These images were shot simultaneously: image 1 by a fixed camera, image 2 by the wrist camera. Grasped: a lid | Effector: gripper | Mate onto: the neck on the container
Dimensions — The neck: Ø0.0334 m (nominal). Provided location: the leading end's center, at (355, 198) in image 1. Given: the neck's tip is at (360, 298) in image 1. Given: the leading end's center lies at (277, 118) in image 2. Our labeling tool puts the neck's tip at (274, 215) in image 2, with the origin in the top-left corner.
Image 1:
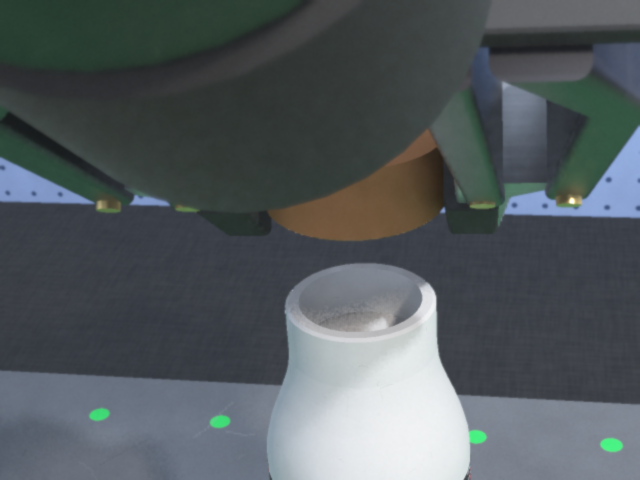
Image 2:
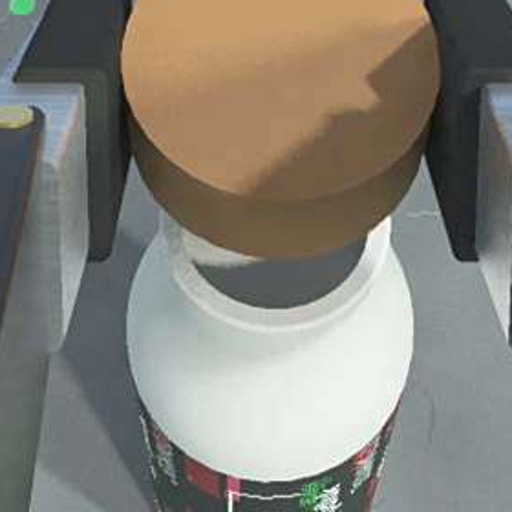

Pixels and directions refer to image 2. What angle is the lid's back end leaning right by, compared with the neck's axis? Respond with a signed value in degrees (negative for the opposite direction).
0

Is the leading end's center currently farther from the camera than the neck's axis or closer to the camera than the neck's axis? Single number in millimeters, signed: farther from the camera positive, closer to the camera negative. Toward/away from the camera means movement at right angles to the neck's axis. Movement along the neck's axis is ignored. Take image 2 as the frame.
2.4

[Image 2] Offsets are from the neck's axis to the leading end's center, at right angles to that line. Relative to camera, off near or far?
Far
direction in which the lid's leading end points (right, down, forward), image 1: [0.05, 0.88, 0.47]
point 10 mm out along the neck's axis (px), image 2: (276, 182)
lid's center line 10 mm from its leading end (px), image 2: (279, 77)
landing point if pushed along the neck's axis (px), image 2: (273, 199)
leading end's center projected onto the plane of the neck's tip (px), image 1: (360, 293)
